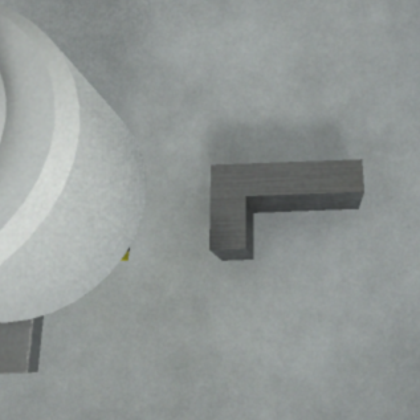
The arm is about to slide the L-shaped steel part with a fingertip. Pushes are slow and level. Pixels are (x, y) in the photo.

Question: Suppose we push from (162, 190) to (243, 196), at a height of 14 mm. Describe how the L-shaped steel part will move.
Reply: It slides along with almost no turn.
